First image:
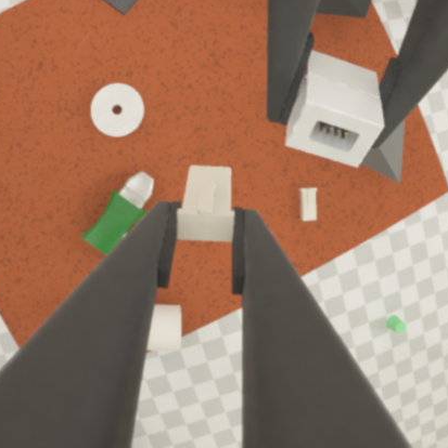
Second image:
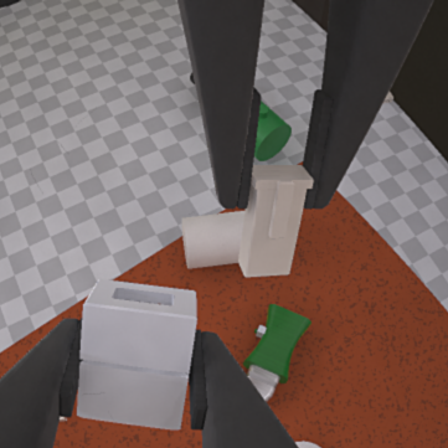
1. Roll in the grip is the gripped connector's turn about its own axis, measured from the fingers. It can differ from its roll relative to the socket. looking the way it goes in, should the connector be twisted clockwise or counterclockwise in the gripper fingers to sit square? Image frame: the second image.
clockwise
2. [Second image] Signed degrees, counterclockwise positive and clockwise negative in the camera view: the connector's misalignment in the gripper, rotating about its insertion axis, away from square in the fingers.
3°
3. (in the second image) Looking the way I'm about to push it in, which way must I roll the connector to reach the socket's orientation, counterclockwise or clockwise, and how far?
Clockwise, 13°.
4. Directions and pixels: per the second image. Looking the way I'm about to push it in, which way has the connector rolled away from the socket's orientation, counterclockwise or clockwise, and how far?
Counterclockwise, 13°.
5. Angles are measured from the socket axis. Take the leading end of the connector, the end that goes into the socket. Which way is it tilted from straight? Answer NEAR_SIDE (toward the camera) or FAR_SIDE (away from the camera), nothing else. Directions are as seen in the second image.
FAR_SIDE
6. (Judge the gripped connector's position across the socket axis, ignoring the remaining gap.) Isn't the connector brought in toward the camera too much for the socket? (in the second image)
No
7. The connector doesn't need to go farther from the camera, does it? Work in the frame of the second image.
No, it doesn't.
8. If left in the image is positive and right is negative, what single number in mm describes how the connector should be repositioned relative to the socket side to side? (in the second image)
+23.7 mm
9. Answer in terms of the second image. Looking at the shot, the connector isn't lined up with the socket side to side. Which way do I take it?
Left
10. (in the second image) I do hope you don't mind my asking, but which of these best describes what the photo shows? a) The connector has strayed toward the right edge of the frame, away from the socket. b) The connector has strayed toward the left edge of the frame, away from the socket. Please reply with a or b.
a
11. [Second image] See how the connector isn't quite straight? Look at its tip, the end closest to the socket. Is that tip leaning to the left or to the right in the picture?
Right
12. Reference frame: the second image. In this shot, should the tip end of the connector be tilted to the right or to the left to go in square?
It should be tilted to the left.
